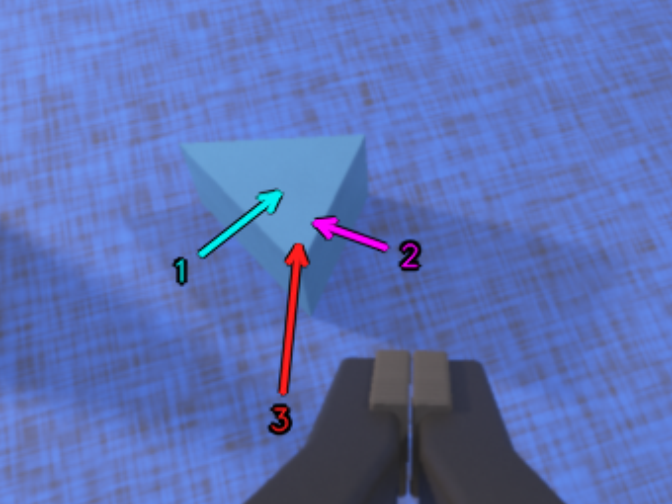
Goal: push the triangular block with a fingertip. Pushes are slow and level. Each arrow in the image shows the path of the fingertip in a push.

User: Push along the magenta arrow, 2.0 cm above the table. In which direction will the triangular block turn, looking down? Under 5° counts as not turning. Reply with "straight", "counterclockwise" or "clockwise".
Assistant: straight
